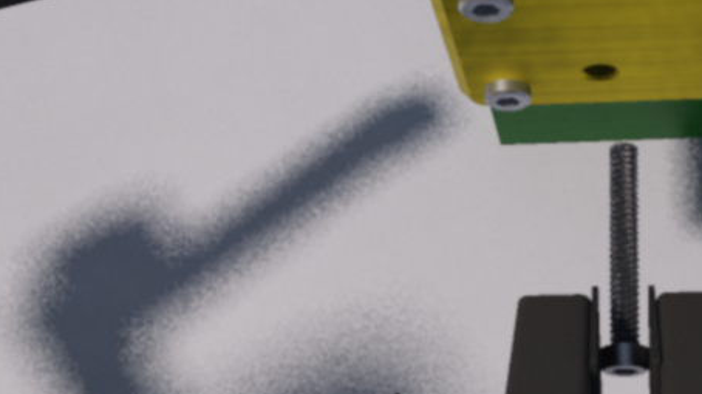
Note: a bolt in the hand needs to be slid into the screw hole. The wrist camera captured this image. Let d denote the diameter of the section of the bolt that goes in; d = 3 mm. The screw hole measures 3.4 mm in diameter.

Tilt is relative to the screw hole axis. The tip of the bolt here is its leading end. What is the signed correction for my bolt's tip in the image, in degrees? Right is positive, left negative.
-2°
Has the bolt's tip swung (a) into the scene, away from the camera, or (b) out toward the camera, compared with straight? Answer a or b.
a
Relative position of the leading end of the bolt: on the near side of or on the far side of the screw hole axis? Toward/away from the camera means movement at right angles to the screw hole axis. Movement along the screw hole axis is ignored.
near side
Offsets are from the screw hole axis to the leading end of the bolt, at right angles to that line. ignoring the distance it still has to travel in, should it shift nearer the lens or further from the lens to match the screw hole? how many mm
further from the lens, 5 mm
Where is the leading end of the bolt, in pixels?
(623, 147)
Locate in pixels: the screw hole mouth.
(600, 72)
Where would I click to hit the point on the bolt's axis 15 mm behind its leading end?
(624, 291)
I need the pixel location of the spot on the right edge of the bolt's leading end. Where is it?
(638, 147)
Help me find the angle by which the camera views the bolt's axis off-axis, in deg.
65 degrees
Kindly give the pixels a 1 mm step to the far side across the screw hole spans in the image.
4.2
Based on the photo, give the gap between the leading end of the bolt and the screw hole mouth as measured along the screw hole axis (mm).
10 mm
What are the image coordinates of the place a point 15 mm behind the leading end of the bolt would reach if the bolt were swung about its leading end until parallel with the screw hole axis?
(629, 294)
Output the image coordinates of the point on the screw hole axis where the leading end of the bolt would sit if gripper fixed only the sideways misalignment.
(603, 165)
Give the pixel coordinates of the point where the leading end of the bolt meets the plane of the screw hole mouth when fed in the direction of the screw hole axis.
(619, 51)
